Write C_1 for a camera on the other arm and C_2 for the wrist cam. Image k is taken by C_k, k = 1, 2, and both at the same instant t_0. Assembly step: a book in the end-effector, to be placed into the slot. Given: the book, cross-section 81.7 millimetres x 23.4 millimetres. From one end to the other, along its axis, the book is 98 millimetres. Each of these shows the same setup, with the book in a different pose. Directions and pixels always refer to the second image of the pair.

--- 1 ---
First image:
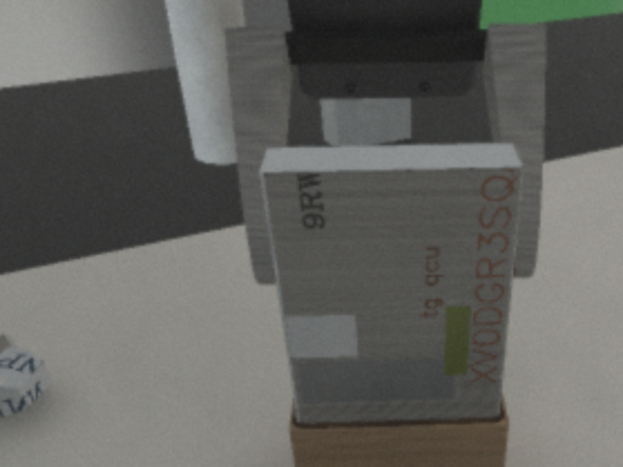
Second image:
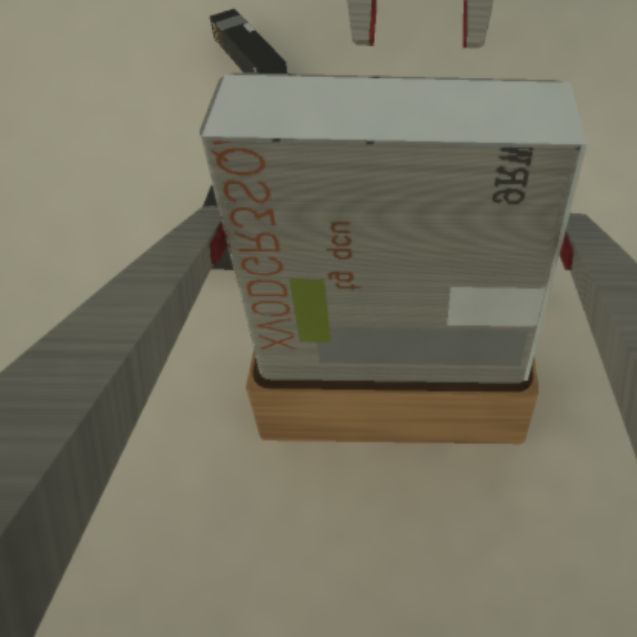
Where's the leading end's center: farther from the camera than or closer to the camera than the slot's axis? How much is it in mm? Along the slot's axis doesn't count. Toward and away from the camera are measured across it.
0.0 mm
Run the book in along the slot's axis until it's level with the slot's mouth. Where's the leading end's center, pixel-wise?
(394, 348)

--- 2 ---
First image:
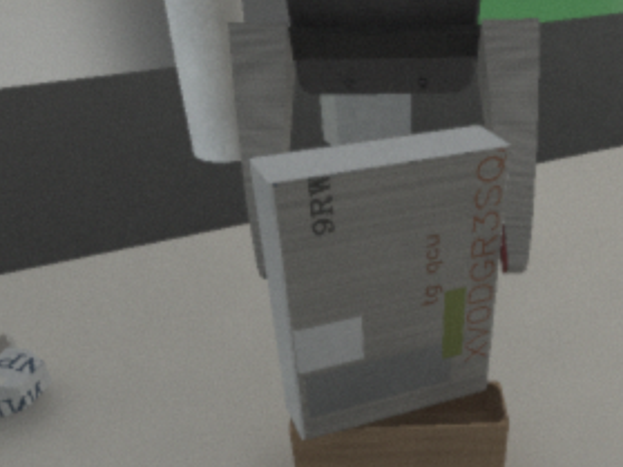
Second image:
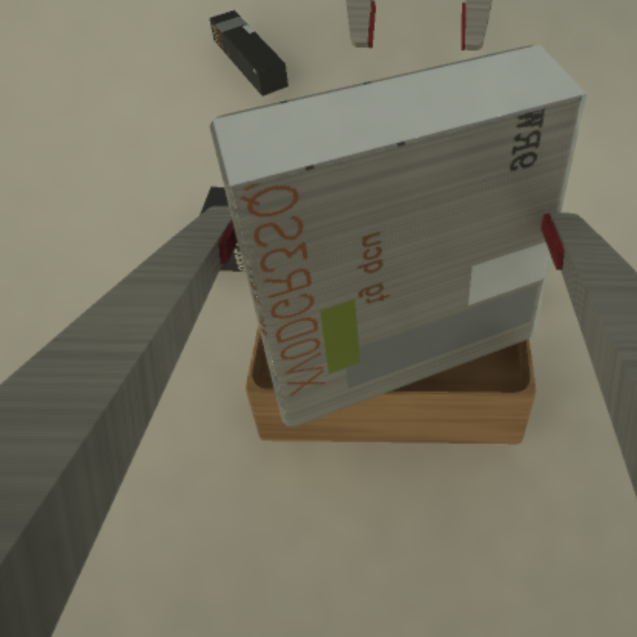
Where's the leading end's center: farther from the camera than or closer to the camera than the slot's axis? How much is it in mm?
1.4 mm closer
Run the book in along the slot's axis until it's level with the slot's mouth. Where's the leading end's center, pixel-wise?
(404, 353)
